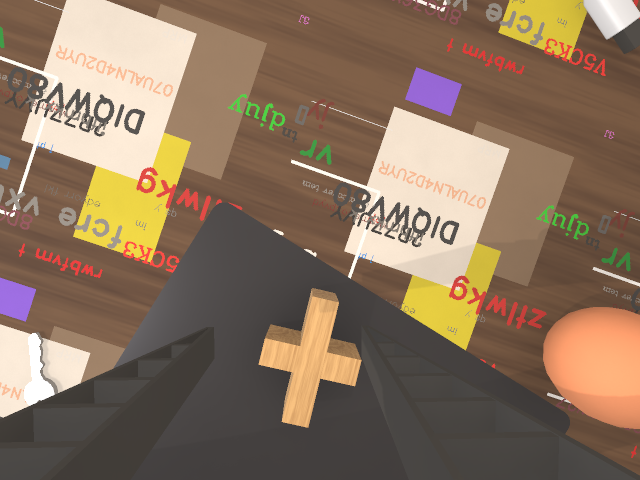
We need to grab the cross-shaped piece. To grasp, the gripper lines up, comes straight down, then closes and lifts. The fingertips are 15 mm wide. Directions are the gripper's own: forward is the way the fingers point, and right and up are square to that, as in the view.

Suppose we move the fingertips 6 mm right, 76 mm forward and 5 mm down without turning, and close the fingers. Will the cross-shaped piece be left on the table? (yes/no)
no
